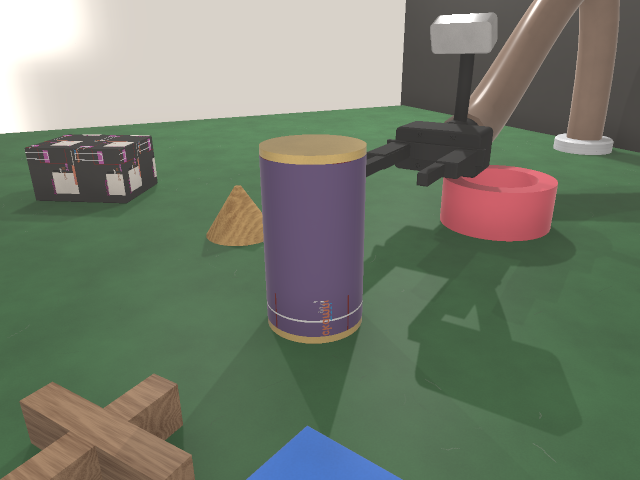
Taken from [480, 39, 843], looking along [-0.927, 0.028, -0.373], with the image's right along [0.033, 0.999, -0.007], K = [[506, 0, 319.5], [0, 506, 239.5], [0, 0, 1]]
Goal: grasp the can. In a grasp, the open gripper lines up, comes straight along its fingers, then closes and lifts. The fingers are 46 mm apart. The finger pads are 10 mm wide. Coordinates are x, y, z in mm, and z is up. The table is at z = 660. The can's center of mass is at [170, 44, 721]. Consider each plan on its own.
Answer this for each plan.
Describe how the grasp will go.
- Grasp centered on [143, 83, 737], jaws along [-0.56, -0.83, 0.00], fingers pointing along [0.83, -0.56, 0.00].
The fingers miss it, and close on air.
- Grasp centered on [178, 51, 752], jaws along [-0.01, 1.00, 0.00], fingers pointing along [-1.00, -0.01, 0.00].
A finger hits the can on the way in.
